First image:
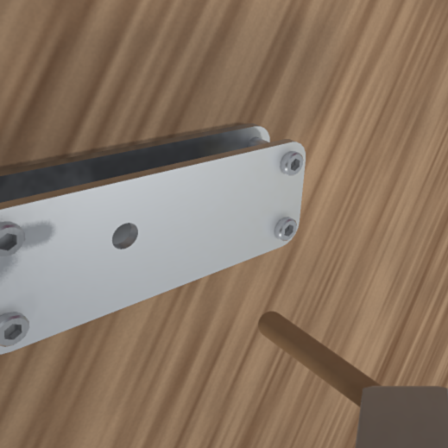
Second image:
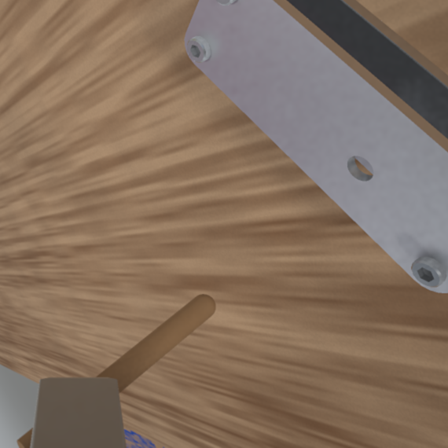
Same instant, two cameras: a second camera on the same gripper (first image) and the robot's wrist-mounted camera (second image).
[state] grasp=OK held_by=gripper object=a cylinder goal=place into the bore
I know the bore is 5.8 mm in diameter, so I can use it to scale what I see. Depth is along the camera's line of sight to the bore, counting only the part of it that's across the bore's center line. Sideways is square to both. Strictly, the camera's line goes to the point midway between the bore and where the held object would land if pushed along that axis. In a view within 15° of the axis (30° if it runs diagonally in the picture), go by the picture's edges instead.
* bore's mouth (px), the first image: [125, 236]
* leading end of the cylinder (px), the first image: [262, 318]
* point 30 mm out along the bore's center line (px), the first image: [217, 298]
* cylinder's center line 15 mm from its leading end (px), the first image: [326, 364]
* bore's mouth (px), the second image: [360, 168]
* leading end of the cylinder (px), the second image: [211, 299]
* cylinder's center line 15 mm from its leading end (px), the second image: [151, 349]
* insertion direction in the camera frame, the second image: [0.78, -0.46, 0.42]
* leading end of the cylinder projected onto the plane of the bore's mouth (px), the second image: [357, 184]
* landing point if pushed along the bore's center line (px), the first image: [117, 222]
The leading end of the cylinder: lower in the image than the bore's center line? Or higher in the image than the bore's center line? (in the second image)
lower
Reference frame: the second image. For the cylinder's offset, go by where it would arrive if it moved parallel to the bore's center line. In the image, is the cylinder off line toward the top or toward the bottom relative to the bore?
Toward the bottom
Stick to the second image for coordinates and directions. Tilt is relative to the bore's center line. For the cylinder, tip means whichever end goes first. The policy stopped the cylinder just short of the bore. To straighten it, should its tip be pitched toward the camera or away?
Its tip should be pitched toward the camera.
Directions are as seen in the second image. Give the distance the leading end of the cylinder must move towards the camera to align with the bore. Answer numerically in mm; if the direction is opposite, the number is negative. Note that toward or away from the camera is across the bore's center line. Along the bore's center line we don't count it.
4
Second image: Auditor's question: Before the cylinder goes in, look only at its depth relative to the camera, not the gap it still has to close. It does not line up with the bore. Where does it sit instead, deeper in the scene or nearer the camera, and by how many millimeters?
Deeper in the scene, 4 mm
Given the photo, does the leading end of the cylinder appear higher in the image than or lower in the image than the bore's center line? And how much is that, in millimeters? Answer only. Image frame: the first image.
1 mm higher
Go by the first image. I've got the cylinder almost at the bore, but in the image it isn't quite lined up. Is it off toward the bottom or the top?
top
